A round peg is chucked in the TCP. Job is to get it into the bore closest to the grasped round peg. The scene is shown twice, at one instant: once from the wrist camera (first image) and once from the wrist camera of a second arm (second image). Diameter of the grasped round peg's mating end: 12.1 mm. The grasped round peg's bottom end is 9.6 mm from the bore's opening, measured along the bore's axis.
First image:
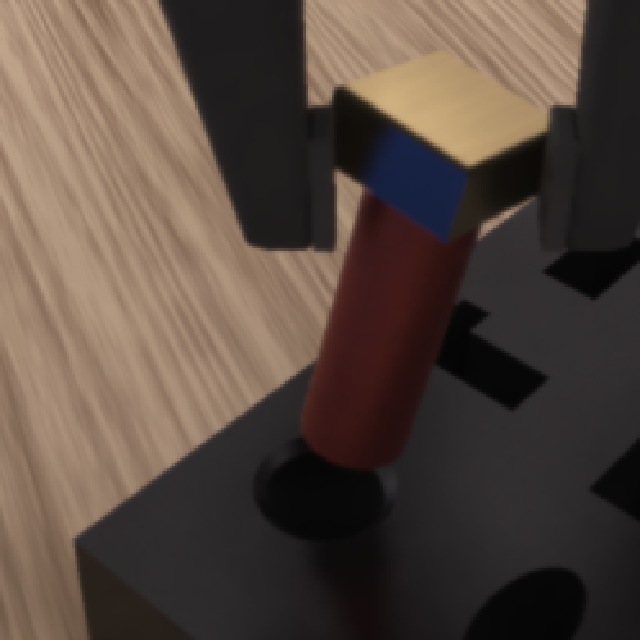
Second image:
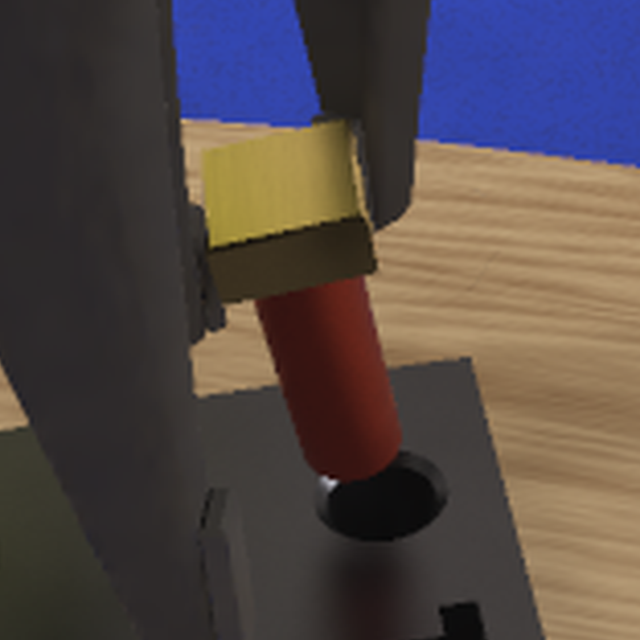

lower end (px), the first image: (351, 436)
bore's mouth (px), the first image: (325, 486)
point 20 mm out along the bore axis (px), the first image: (329, 362)
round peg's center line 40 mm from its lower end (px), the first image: (444, 135)
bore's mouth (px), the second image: (380, 494)
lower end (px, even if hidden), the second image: (353, 446)
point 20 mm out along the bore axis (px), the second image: (367, 369)
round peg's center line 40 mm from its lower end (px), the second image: (285, 205)
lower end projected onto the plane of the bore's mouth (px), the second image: (360, 503)
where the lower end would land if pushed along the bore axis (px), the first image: (349, 492)
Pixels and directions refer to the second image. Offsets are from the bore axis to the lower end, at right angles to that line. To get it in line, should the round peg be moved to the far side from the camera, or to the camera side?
To the far side from the camera, 1.2 mm.
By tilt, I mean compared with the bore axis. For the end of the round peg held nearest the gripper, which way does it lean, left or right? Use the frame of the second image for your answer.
left
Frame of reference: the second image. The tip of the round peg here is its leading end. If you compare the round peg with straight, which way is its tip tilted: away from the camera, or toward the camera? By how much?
Away from the camera, 9.5 degrees
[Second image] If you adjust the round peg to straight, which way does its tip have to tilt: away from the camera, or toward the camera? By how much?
Toward the camera, 9.5 degrees
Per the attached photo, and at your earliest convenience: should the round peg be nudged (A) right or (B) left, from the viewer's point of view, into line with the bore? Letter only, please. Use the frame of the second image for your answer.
A
